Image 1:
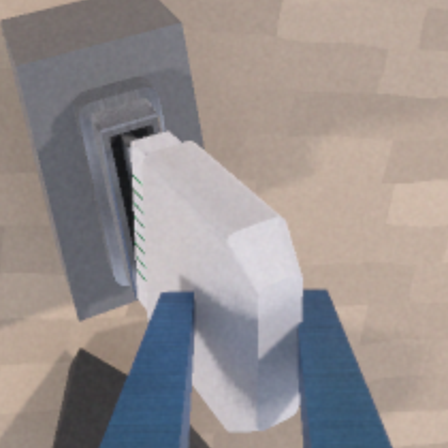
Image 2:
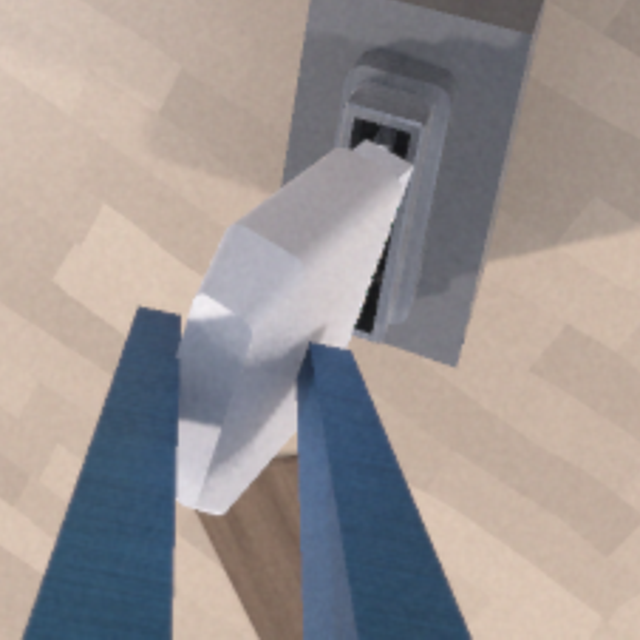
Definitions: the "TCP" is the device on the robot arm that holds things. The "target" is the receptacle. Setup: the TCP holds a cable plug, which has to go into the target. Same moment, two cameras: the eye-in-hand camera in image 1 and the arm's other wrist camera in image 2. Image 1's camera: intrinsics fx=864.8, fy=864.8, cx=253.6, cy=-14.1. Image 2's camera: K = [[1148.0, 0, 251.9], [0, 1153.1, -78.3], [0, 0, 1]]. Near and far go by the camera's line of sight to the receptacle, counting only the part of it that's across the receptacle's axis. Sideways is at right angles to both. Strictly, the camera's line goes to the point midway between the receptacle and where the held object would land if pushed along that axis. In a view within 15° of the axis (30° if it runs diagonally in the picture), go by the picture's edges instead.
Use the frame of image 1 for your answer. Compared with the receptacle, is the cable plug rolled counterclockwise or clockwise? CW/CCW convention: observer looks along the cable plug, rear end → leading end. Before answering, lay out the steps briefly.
Across its leading end, its midline runs from [133, 222] to [170, 209]
Matched to the receptacle, that would run from [133, 224] to [169, 207]
So it's rolled about 7° clockwise
So: clockwise
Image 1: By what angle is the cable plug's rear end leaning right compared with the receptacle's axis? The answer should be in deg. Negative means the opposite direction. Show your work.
Leading end at [152, 215]
30 mm back along its center line: [247, 319]
If it were straight, that would be at [208, 321]
The difference has a component of 36.2 px right
At about 7.42 px/mm, that's 36.2 / 7.42 = 4.9 mm
Its rear end leans asin(4.9 / 30) = 9° that way, so its leading end points left
So: +9
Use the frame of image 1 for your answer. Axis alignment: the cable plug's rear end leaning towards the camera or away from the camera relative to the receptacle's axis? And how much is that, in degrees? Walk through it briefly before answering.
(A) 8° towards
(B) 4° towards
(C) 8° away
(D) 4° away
If it were straight, the cable plug would be seen about 33° from end-on
It's seen about 41° from end-on
Its rear end leans 41 - 33 = 8° away from the camera, so its leading end points towards the camera
So: C
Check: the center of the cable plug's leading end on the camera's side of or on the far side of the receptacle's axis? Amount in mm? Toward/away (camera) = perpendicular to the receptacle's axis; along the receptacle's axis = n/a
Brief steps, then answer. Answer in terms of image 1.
Image 1: leading end at [152, 215], receptacle at [147, 210]
Image 2: leading end at [354, 252], receptacle at [363, 228]
Let g be the gap along the axis, d the offset away from image 1's camera, and s the offset to the right in image 1
s ≈ 0.2 mm
In image 1 it looks 1.2 mm out along the axis: 0.53 g + 0.85 d = 1.2
In image 2 it looks 3.1 mm out along the axis: 0.56 g - 0.74 d + 0.37 s = 3.1
Solving: g = 4.0 mm, d = -1.1 mm
So: camera's side, 1.1 mm
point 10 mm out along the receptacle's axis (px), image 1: [163, 239]
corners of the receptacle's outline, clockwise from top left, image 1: [109, 137], [152, 124], [182, 277], [142, 291]
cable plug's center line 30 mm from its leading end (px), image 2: [235, 364]
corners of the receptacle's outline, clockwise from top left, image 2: [354, 116], [411, 132], [372, 334], [319, 316]
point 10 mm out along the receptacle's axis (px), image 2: [343, 270]
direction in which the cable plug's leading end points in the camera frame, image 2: [0.49, -0.15, 0.86]
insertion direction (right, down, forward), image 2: [0.34, -0.27, 0.90]
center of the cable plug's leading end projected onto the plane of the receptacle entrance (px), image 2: [362, 235]
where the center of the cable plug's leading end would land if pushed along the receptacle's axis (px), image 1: [146, 204]
